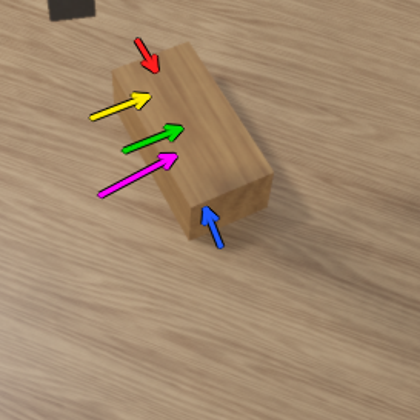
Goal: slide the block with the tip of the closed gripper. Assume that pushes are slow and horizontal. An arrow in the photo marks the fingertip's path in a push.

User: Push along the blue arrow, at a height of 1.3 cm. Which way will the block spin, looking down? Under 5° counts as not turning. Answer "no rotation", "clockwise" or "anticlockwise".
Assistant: no rotation
